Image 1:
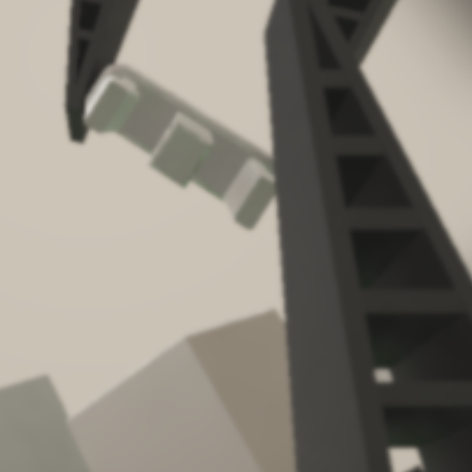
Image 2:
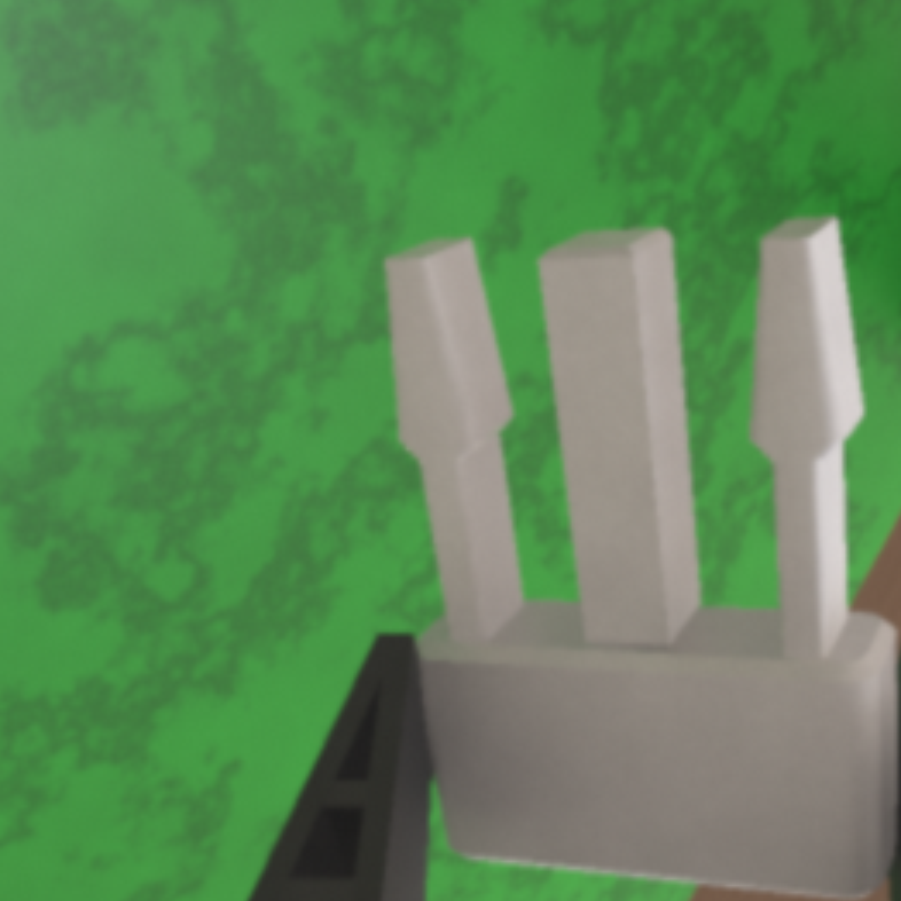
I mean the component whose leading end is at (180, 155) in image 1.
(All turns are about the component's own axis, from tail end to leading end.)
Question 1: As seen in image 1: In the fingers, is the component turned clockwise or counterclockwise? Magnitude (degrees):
19 degrees clockwise
